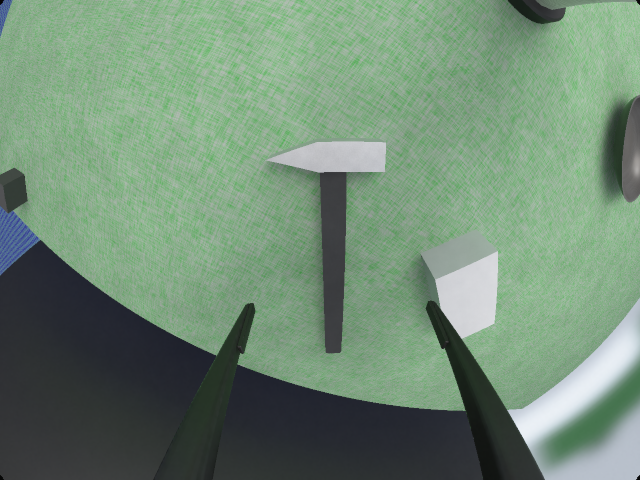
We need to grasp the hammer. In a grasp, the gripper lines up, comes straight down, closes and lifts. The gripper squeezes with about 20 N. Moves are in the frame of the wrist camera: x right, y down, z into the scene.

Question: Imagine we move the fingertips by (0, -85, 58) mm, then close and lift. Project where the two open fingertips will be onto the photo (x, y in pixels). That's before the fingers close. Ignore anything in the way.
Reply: (274, 173) and (394, 174)

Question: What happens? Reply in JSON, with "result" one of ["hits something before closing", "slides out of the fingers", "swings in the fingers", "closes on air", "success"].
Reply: {"result": "success"}
